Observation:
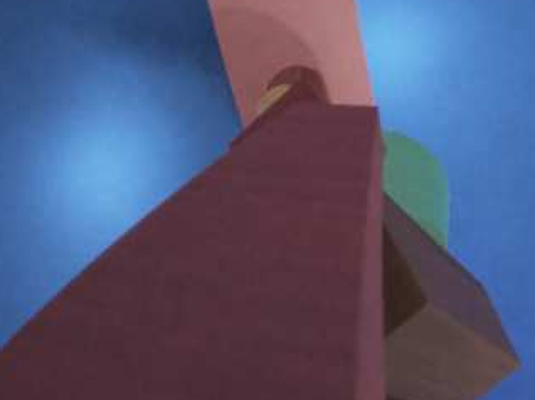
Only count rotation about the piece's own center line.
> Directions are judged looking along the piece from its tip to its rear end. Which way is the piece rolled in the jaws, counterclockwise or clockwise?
Clockwise
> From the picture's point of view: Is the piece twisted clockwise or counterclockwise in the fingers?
Counterclockwise
